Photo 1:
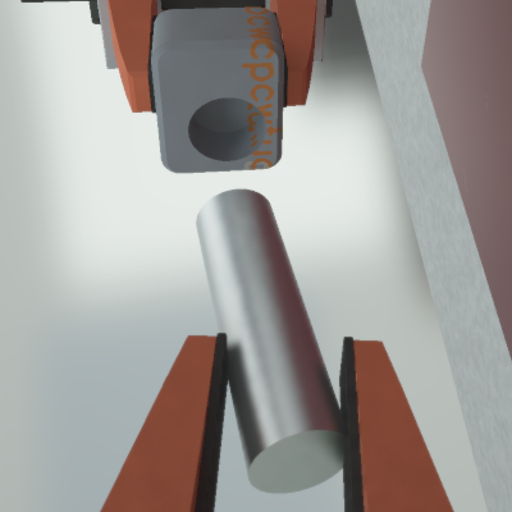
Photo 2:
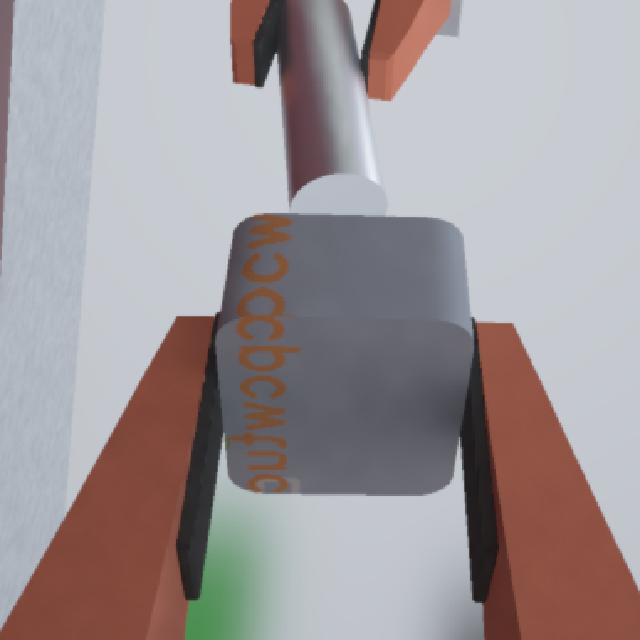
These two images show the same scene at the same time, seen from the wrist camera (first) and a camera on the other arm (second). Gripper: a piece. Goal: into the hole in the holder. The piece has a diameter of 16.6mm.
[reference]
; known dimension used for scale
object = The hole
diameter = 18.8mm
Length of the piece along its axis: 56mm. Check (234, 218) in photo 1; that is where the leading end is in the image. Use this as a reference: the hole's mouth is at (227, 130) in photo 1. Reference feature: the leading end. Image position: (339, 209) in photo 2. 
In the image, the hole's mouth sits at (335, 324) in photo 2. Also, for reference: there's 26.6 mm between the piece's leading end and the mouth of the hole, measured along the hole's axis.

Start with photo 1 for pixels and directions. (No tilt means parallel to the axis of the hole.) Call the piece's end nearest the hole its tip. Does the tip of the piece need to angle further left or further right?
Further right
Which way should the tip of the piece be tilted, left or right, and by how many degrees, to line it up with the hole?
Right, 8 degrees
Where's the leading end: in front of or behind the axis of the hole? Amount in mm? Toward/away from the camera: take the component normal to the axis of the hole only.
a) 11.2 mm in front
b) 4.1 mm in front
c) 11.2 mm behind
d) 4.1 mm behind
d
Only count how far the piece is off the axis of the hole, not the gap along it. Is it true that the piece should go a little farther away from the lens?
No
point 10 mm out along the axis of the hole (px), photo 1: (229, 155)
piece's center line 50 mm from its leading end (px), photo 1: (291, 428)
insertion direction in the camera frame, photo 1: [-0.12, -0.58, 0.80]
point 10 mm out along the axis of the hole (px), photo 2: (337, 270)
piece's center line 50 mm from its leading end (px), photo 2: (315, 37)
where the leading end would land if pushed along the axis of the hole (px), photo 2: (332, 342)
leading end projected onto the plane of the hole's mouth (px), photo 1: (229, 144)
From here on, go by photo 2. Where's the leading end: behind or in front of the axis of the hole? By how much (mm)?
behind, 4.1 mm
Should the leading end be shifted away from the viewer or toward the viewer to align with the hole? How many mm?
toward, 4.1 mm
